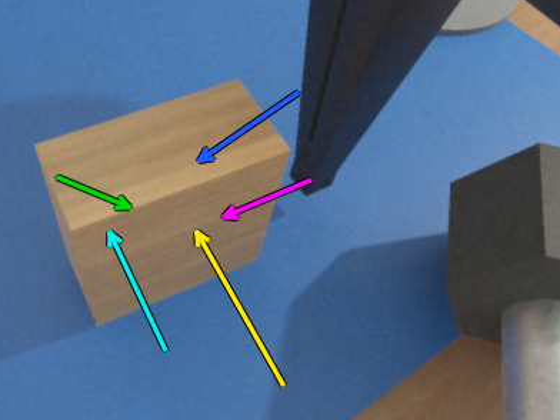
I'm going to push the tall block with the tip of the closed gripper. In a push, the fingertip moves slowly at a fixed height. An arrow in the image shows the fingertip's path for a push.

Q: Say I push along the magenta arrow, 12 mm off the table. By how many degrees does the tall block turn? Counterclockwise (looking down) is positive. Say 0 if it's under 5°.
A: 0
